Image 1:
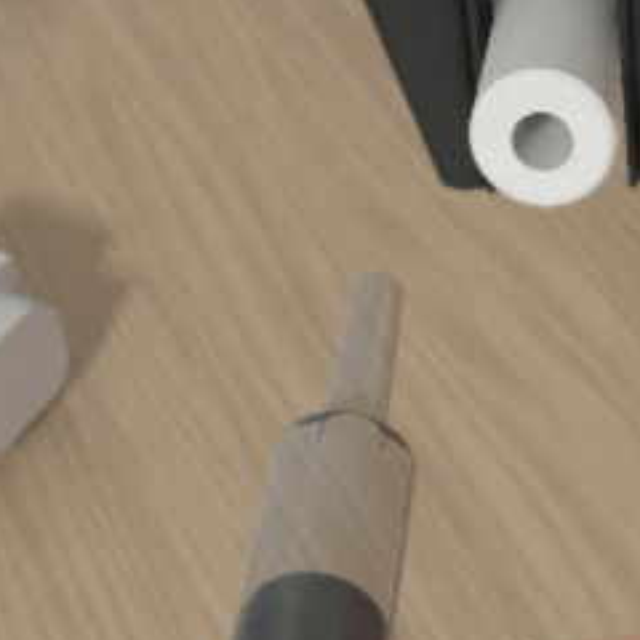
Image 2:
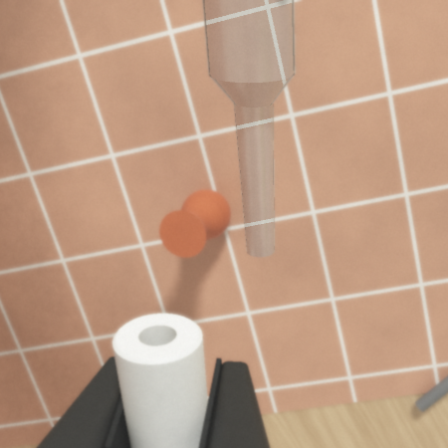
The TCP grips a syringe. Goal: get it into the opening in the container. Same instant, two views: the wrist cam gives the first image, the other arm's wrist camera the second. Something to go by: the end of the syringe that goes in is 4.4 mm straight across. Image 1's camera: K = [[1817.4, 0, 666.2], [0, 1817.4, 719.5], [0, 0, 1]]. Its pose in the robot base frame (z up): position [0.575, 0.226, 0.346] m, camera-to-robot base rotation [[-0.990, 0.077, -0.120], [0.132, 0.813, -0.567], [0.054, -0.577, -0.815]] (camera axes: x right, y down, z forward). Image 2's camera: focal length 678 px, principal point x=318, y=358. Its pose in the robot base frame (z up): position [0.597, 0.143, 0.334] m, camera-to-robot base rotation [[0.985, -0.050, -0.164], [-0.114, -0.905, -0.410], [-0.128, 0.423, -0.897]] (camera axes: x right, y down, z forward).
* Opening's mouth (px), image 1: x=542, y=142
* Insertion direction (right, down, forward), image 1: [0.03, -0.70, 0.72]
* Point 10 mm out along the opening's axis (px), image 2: x=148, y=262
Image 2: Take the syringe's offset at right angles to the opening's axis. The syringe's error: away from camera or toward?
Away from the camera.
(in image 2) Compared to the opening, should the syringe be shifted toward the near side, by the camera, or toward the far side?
Toward the near side, 4.8 mm.
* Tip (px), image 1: x=379, y=292
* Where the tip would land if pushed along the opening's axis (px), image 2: x=261, y=308
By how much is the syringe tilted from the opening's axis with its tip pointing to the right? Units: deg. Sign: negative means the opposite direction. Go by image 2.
1
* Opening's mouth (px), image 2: x=157, y=335
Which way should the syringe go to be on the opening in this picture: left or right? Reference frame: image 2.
left
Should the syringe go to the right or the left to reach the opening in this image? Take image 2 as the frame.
The left
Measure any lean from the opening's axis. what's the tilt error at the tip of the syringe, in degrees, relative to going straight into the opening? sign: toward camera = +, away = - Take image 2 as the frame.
+2°
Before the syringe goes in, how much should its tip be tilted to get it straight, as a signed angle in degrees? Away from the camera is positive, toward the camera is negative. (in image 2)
+2°
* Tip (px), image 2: x=260, y=251
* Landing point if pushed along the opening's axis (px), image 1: x=394, y=235
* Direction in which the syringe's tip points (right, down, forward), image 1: [0.00, -0.72, 0.69]
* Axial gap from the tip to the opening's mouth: 8.3 mm
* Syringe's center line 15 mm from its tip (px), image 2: x=254, y=127
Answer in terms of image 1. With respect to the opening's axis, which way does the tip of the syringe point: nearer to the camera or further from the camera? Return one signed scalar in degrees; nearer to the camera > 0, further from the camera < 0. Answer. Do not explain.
1
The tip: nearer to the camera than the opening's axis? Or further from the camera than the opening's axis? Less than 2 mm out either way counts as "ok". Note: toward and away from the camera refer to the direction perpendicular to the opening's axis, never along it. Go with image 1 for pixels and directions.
Further
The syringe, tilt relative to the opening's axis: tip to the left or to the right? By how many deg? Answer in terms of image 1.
2° left
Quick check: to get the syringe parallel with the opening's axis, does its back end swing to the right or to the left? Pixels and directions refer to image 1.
Left
